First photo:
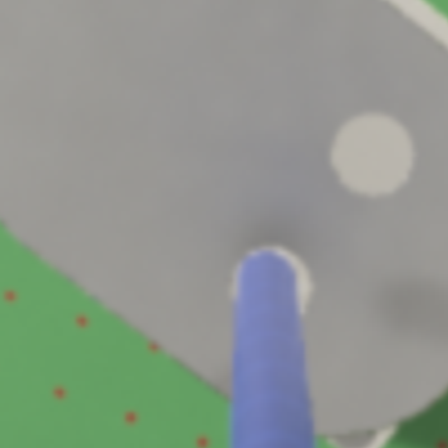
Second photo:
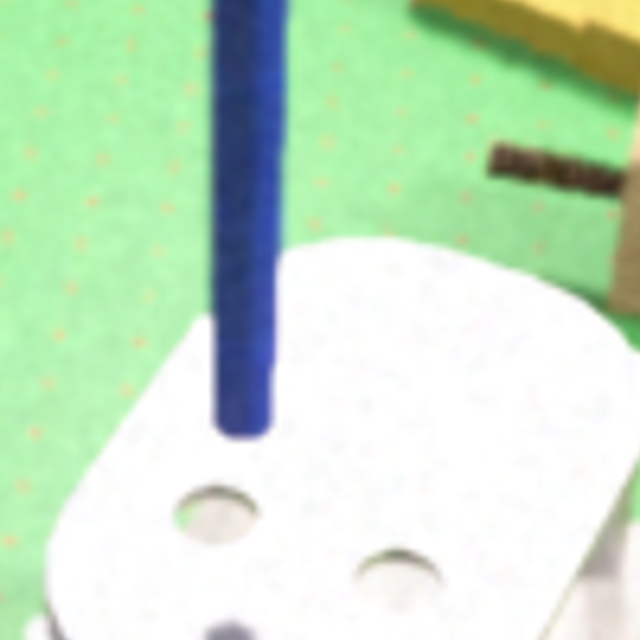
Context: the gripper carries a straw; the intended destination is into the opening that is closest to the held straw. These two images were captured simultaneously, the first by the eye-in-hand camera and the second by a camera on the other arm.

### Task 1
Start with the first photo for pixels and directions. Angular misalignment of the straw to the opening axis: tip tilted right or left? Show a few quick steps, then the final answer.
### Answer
Tip at (266, 280)
50 mm back along its center line: (269, 358)
If it were straight, that would be at (249, 359)
The difference has a component of 20.5 px right
At about 11.44 px/mm, that's 20.5 / 11.44 = 1.8 mm
Its back end leans asin(1.8 / 50) = 2° that way, so its tip points left
Final answer: Left
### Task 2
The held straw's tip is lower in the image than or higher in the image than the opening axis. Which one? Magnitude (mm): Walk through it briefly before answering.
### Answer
Tip at (266, 280), opening at (270, 288)
Gap along the axis ≈ 11.6 mm
Pushed straight in, it lands at (269, 266)
Its miss has a component of 22.3 px up in the image
Scale that way ≈ 9.12 px/mm
Offset = 22.3 / 9.12 = 2.4 mm
Final answer: 2.4 mm higher
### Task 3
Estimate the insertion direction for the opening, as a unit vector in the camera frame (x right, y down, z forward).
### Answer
[0.02, -0.28, 0.96]
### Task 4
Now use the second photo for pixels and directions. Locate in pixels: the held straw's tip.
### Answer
(242, 420)
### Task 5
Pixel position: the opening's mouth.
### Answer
(216, 515)
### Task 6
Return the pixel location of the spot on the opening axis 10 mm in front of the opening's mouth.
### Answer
(216, 437)
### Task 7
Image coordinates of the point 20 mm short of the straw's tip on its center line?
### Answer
(246, 256)
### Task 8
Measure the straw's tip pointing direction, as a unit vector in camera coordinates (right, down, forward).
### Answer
[0.07, 0.57, 0.82]
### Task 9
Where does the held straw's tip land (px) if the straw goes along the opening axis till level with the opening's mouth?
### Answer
(242, 510)
